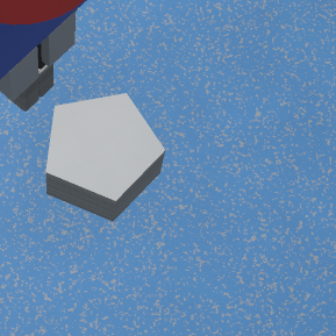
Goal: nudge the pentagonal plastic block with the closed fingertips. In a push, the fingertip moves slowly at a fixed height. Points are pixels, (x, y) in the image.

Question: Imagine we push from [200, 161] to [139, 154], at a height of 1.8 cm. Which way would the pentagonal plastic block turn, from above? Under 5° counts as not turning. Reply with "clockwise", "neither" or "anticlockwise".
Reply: neither
